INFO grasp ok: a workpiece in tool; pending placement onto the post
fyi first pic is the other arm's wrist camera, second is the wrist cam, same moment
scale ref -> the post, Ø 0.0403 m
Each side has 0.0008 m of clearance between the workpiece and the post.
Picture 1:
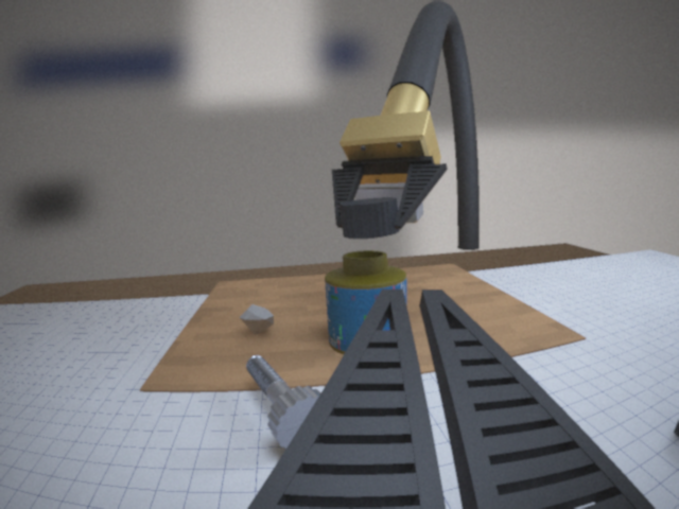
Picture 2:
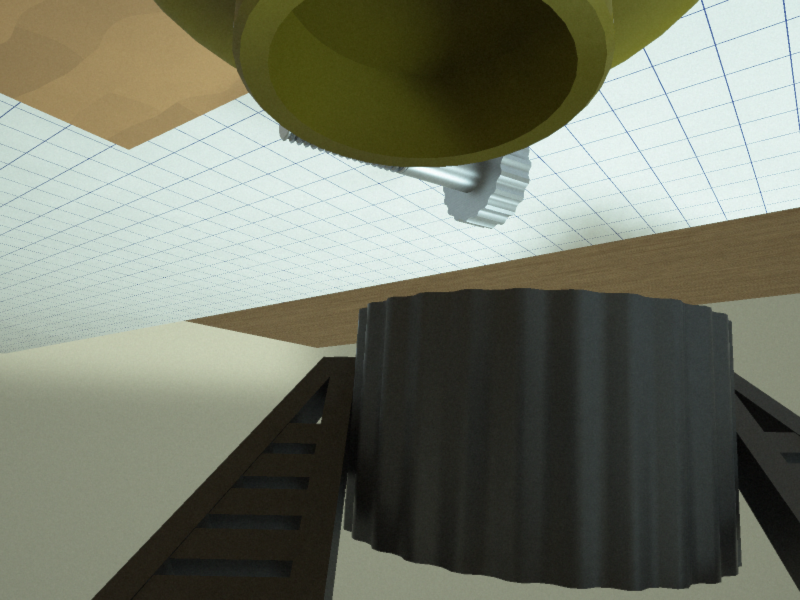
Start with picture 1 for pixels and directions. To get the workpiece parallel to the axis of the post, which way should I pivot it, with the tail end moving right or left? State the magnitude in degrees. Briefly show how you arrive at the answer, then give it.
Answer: Leading end at (371,233)
20 mm back along its center line: (368,208)
If it were straight, that would be at (370,208)
The difference has a component of 1.5 px left
At about 1.24 px/mm, that's 1.5 / 1.24 = 1.2 mm
Its tail end leans asin(1.2 / 20) = 3° that way, so its leading end points right
Final answer: 3 degrees right

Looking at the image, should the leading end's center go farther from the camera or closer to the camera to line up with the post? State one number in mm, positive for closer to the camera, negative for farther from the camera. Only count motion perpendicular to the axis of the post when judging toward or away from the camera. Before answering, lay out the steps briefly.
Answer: Picture 1: leading end at (371,233), post at (364,254)
Picture 2: leading end at (532,324), post at (421,86)
Let g be the gap along the axis, d the offset away from picture 1's camera, and s the offset to the right in picture 1
s ≈ 6.3 mm
In picture 1 it looks 17.2 mm out along the axis: 0.98 g + 0.2 d = 17.2
In picture 2 it looks 29.8 mm out along the axis: 0.83 g - 0.52 d - 0.22 s = 29.8
Solving: g = 22.5 mm, d = -24.1 mm
Final answer: -24.1

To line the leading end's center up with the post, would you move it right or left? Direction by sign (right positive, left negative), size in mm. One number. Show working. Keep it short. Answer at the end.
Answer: Leading end at (371,233), post at (364,254)
Gap along the axis ≈ 22.5 mm
Pushed straight on, it lands at (372,259)
Its miss has a component of 7.3 px right
Scale that way ≈ 1.16 px/mm
Offset = 7.3 / 1.16 = 6.3 mm
Final answer: -6.3

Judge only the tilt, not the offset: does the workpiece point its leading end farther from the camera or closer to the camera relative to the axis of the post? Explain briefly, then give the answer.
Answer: If it were straight, the workpiece would be seen about 82° from end-on
It's seen about 80° from end-on
Its tail end leans 82 - 80 = 2° closer to the camera, so its leading end points farther from the camera
Final answer: farther
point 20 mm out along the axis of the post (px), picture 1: (363,232)
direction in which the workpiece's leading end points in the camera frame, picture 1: [0.11, 0.97, 0.23]
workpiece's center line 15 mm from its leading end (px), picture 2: (530,439)
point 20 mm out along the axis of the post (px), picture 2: (419,259)
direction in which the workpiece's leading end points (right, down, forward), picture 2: [0.06, -0.98, 0.18]
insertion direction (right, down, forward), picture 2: [0.02, -0.97, 0.24]
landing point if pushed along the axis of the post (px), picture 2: (527,170)
